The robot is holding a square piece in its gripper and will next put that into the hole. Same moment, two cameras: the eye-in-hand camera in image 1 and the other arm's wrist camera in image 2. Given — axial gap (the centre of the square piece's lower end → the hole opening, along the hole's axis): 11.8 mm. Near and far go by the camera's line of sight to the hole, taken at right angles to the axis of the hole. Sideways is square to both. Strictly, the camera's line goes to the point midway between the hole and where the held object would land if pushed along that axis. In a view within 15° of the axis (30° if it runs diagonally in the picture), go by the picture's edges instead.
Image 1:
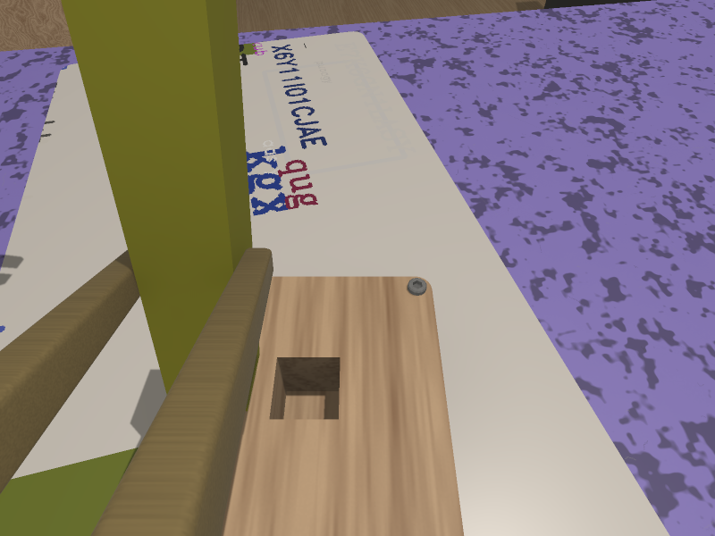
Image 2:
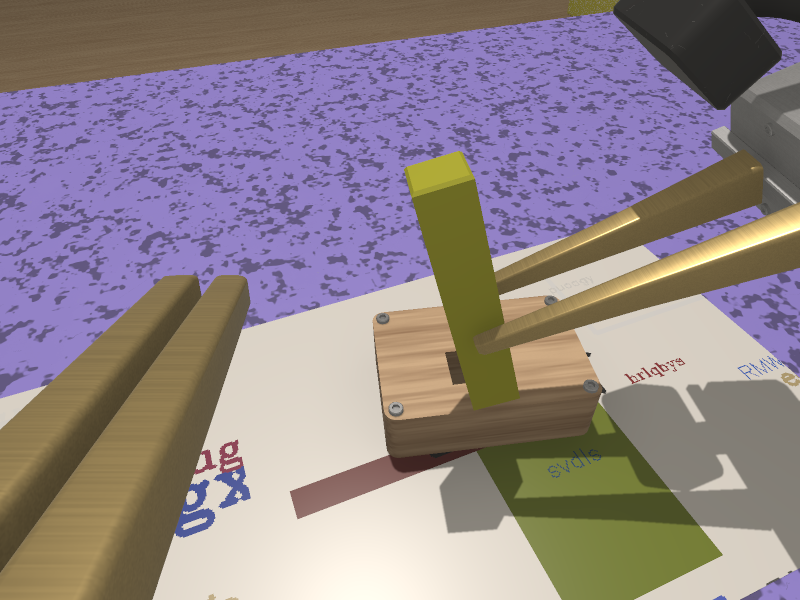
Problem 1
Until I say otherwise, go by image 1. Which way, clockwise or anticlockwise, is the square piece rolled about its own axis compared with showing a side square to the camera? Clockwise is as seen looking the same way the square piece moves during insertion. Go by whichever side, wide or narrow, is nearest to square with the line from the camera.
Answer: clockwise
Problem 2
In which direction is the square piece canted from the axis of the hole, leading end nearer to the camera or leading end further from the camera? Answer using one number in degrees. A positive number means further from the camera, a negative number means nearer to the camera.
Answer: -10
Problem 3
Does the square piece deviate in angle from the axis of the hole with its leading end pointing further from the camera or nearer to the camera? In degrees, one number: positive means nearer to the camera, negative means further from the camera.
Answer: 10
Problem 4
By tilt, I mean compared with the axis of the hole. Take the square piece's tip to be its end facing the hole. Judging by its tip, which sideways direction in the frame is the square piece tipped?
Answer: Left
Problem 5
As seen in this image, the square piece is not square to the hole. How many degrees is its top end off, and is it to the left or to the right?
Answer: 10 degrees, to the right
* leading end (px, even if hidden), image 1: x=218, y=381
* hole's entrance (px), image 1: x=306, y=386
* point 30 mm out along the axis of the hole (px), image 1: x=296, y=336
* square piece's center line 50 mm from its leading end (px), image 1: x=195, y=235
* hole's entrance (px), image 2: x=469, y=365
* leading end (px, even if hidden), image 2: x=491, y=388
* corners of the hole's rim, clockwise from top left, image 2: x=444, y=352, x=485, y=347, x=495, y=379, x=452, y=384
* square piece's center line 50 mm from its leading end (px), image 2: x=470, y=305
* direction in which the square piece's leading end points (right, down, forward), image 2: [0.26, 0.74, 0.62]
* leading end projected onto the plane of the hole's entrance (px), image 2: x=489, y=404
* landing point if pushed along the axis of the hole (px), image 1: x=227, y=399
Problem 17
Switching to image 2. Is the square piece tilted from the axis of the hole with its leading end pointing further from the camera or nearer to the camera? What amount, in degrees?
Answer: 0°
